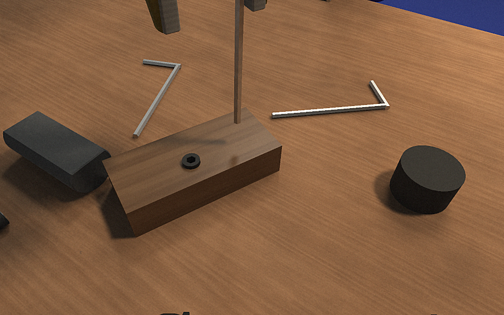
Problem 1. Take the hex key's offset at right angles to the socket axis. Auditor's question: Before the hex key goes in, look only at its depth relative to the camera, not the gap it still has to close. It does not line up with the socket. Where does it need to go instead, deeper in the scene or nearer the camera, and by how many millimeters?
Nearer the camera, 12.3 mm
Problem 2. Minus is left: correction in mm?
-24.4 mm
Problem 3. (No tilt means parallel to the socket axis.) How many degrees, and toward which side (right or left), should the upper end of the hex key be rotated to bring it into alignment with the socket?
2° to the left
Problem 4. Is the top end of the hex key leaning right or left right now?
Right
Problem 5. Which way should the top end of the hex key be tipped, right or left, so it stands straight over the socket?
It should be tipped left.
